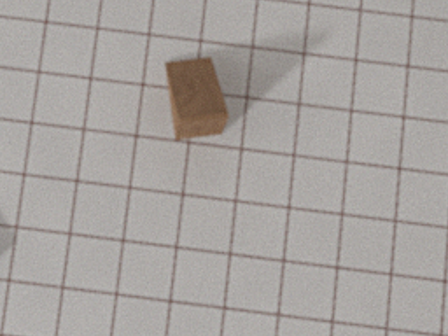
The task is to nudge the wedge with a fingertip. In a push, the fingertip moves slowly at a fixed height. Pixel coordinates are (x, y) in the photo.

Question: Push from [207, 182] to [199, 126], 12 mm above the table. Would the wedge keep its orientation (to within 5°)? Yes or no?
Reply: Yes
